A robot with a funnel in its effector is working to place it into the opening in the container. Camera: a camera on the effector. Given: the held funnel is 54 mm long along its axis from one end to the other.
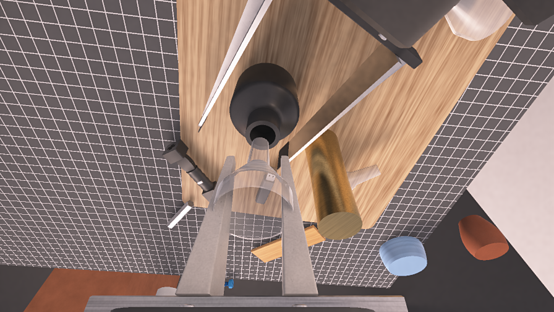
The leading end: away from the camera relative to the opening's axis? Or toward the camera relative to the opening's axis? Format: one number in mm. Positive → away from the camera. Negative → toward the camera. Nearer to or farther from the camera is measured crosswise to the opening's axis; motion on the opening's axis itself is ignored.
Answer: 2.4
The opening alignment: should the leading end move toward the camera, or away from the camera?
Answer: toward
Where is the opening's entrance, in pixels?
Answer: (262, 136)
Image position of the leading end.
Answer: (260, 144)
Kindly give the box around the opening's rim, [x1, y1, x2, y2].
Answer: [249, 124, 275, 146]
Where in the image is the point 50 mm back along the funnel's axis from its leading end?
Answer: (253, 208)
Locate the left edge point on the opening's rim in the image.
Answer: (249, 134)
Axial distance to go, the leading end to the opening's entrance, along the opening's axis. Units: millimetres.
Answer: 5.8 mm
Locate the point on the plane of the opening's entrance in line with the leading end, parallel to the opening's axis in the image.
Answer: (260, 139)
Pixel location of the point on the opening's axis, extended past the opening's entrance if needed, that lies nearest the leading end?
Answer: (262, 141)
